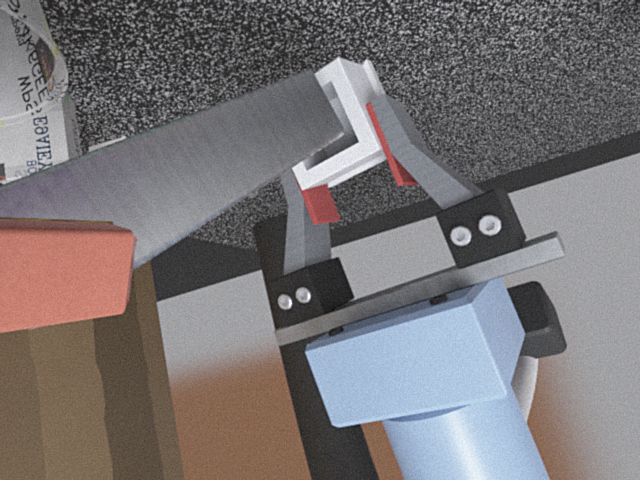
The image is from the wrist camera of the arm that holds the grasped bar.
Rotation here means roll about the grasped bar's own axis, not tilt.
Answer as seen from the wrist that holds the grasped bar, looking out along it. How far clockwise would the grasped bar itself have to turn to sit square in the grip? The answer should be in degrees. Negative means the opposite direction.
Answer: 28
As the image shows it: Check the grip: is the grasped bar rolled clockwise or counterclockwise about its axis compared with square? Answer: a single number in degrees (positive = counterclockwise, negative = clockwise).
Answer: 28
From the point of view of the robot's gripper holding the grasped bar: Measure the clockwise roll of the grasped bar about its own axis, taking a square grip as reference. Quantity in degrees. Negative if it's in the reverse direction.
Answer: -28
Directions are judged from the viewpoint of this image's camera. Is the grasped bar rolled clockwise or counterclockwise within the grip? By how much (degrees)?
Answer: 28 degrees counterclockwise
